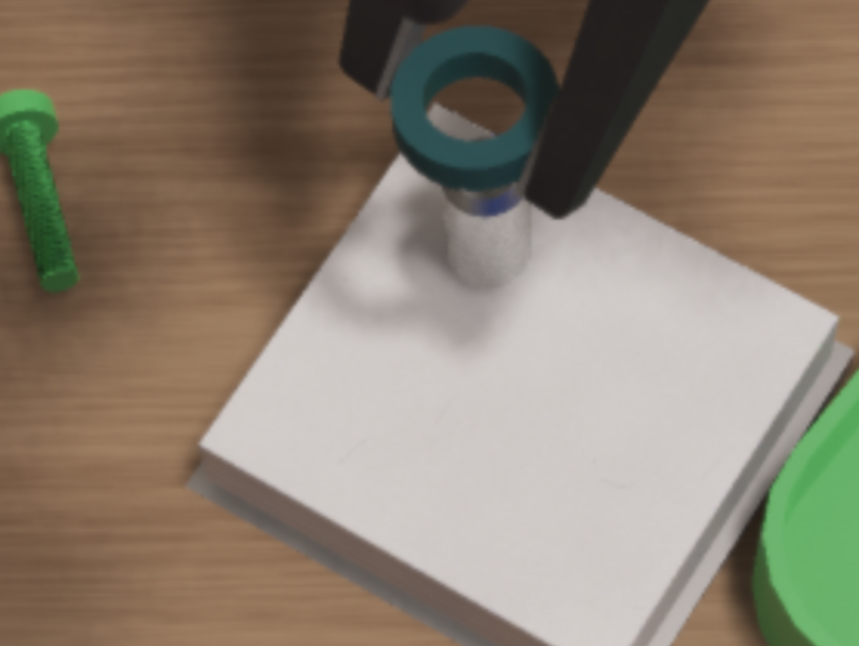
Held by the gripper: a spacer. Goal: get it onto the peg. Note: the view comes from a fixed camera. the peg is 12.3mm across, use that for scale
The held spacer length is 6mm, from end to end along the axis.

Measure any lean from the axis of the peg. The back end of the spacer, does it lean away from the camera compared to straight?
Yes
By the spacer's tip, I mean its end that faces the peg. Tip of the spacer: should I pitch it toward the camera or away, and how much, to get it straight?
Away, 5°
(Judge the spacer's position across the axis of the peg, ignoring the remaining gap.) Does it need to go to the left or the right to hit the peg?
right
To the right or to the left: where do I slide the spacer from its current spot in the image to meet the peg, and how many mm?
To the right, 1 mm
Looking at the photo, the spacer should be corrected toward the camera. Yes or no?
No
